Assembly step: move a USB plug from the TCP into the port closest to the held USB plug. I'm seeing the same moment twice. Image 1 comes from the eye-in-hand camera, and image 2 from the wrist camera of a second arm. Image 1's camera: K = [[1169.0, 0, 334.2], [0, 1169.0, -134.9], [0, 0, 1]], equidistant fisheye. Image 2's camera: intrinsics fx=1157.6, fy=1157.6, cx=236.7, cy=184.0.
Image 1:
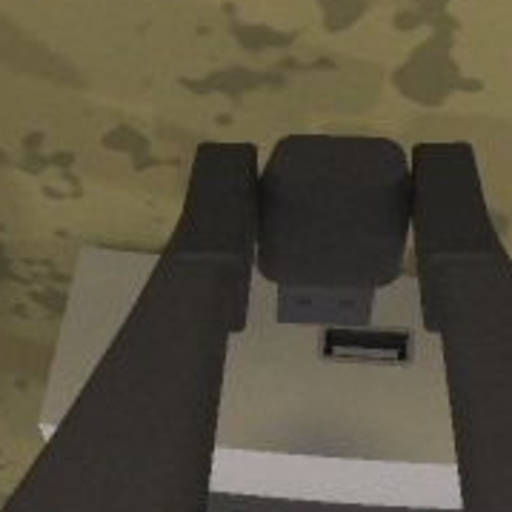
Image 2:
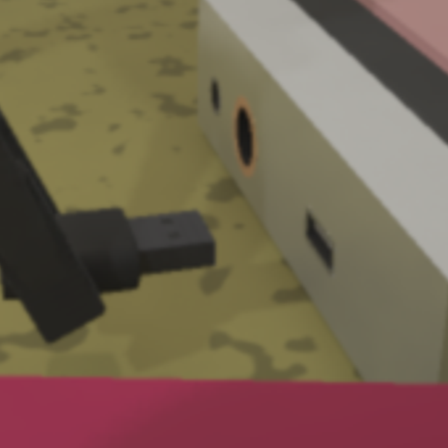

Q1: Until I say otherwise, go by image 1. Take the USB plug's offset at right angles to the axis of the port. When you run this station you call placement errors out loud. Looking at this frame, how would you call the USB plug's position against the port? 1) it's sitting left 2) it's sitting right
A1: 1

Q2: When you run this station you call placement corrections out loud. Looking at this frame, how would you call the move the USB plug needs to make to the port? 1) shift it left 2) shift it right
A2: 2

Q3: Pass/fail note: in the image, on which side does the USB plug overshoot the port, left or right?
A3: Left

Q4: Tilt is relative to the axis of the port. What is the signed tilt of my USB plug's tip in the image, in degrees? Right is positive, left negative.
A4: -1.8°

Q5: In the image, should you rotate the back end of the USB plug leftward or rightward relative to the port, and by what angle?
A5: Leftward, 1.8°

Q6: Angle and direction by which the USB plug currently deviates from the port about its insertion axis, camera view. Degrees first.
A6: 4.1° counterclockwise

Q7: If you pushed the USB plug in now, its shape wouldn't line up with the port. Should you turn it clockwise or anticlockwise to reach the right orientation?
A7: Turn it clockwise.

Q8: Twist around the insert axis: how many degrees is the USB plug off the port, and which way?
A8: 4.1°, counterclockwise

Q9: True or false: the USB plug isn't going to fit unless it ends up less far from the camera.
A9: False

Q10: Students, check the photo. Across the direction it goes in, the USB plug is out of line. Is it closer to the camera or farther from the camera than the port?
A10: Closer

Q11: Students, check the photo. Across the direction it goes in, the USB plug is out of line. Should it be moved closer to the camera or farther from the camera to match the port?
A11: Farther
